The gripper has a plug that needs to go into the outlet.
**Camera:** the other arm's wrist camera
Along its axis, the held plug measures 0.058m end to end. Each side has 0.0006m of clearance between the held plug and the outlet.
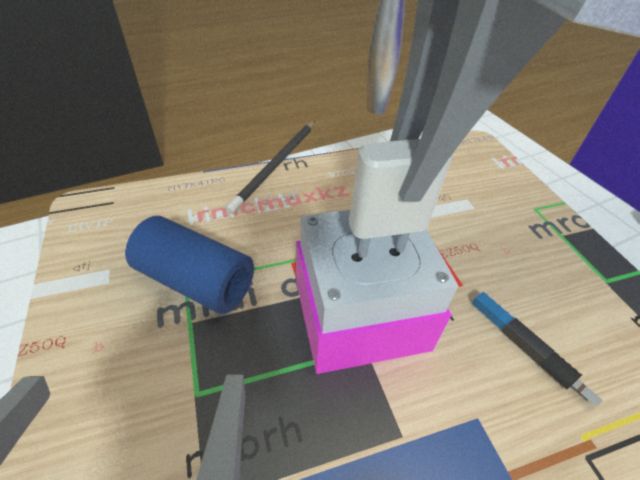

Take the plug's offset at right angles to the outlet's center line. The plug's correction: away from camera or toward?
Toward the camera.

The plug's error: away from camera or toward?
Away from the camera.

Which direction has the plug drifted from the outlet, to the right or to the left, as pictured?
It has drifted to the right.
